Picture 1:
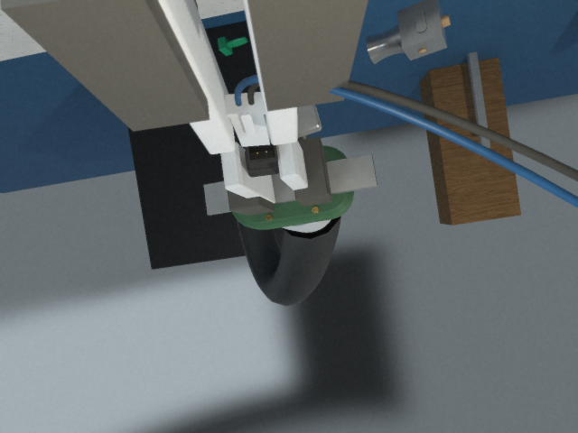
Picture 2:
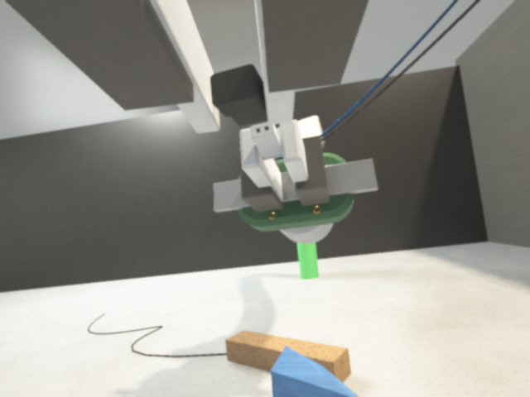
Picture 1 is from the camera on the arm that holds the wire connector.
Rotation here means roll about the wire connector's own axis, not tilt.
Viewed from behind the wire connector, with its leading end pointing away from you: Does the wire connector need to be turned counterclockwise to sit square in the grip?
yes
